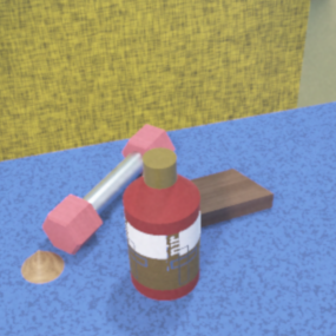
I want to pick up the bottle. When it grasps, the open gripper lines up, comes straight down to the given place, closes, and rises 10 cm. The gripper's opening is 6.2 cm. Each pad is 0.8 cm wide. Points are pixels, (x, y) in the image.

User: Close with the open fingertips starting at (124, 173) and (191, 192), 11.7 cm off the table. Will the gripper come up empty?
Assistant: No.
